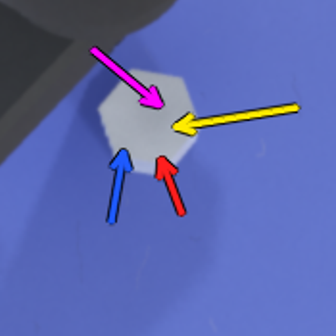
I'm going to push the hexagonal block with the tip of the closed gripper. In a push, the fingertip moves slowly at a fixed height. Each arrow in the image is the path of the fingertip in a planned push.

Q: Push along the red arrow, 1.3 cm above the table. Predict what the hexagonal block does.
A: It slides along with almost no turn.
